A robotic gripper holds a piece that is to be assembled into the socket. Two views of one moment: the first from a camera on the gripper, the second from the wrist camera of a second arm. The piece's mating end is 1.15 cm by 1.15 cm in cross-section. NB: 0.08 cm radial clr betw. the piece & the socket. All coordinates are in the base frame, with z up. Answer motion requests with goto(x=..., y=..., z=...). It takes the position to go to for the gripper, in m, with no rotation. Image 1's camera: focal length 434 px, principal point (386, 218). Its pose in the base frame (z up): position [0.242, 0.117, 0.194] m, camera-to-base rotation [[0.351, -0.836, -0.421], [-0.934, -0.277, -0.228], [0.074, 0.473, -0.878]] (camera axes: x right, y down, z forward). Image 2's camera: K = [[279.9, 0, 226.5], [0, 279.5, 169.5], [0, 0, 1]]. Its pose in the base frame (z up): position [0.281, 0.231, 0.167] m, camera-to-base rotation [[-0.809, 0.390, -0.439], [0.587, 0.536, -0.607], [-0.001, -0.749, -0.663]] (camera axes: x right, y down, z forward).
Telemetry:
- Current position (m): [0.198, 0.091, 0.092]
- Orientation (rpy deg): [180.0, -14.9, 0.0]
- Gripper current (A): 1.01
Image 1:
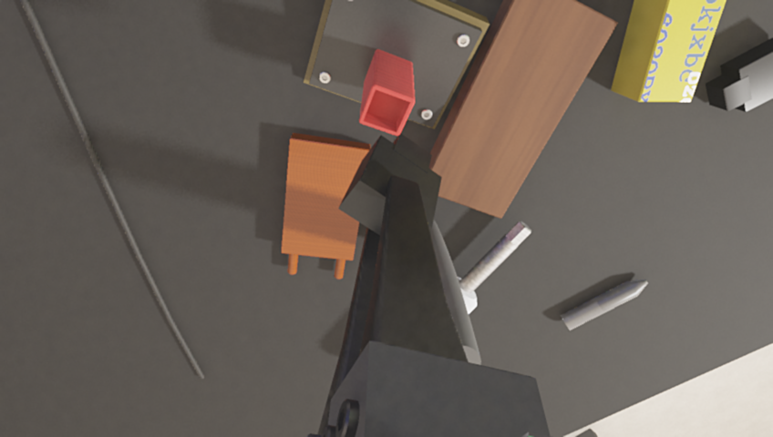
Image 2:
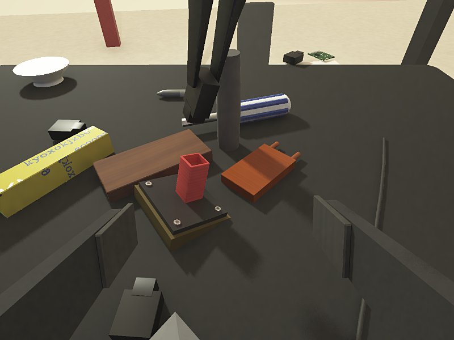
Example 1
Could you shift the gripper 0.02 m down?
goto(x=0.198, y=0.091, z=0.072)
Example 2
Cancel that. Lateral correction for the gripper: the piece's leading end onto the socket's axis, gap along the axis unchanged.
goto(x=0.195, y=0.097, z=0.091)
